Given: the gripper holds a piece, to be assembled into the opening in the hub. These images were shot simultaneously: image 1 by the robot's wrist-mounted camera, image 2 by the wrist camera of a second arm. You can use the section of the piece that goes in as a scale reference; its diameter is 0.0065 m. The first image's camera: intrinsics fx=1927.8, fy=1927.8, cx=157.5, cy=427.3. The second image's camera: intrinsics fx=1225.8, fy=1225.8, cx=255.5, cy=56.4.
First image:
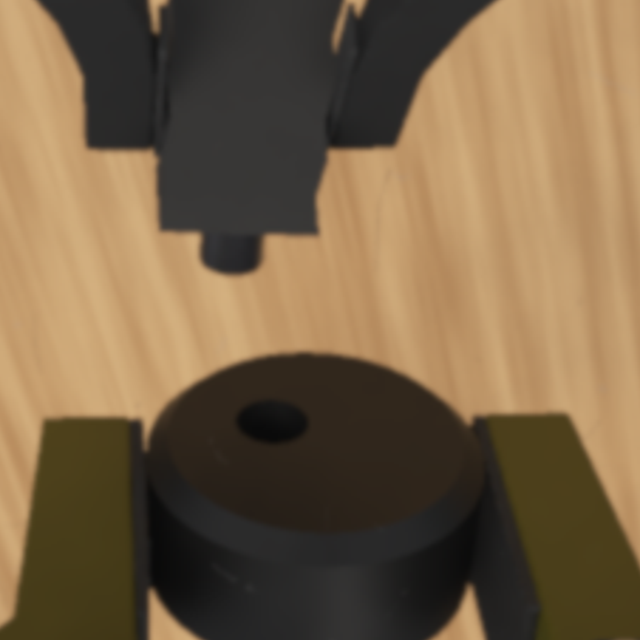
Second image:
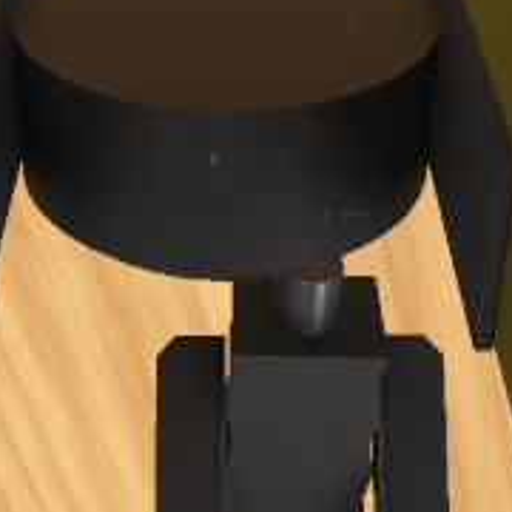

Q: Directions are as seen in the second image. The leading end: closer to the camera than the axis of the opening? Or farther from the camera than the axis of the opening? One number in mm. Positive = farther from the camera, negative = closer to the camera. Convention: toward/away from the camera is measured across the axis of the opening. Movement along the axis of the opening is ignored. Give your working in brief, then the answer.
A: The second image: leading end at (311, 262), opening at (272, 158)
The first image: leading end at (230, 259), opening at (272, 421)
Let g be the gap along the axis, d the offset away from the second image's camera, and s the offset to the right in the second image
s ≈ 3.9 mm
In the second image it looks 10.0 mm out along the axis: 0.85 g - 0.53 d + 0.01 s = 10.0
In the first image it looks 15.6 mm out along the axis: 0.8 g + 0.59 d - 0.1 s = 15.6
Solving: g = 15.5 mm, d = 6.1 mm
Answer: 6.1

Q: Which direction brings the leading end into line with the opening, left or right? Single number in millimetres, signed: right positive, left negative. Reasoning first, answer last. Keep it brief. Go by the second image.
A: Leading end at (311, 262), opening at (272, 158)
Gap along the axis ≈ 15.6 mm
Pushed straight in, it lands at (318, 125)
Its miss has a component of 43.9 px right
Scale that way ≈ 11.14 px/mm
Offset = 43.9 / 11.14 = 3.9 mm
Answer: -3.9

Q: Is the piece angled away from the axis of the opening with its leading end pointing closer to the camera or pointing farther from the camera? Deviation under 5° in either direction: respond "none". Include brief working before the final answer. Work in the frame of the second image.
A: Leading end at (311, 262)
30 mm back along its center line: (291, 480)
If it were straight, that would be at (301, 485)
The difference has a component of 4.7 px farther from the camera
At about 7.01 px/mm, that's 4.7 / 7.01 = 0.7 mm
Its tail end leans asin(0.7 / 30) = 1° that way, so its leading end points closer to the camera
Answer: none

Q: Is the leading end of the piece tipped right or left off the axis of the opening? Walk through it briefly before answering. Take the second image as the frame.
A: Leading end at (311, 262)
30 mm back along its center line: (291, 480)
If it were straight, that would be at (301, 485)
The difference has a component of 10.4 px left
At about 9.16 px/mm, that's 10.4 / 9.16 = 1.1 mm
Its tail end leans asin(1.1 / 30) = 2° that way, so its leading end points right
Answer: right
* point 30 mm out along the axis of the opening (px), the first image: (287, 159)
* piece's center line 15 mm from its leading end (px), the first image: (241, 121)
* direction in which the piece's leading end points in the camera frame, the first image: [-0.04, 0.81, 0.59]
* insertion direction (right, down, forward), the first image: [-0.01, 0.79, 0.61]
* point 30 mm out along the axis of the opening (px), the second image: (266, 416)
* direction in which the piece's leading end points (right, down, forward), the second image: [0.05, -0.88, -0.48]
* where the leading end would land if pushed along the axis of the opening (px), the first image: (226, 387)

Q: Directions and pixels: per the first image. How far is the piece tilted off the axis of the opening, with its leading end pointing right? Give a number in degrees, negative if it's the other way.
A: -2

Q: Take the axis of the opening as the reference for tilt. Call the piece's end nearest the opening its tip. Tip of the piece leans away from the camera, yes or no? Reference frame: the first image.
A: No

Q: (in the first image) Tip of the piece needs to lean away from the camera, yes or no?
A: Yes
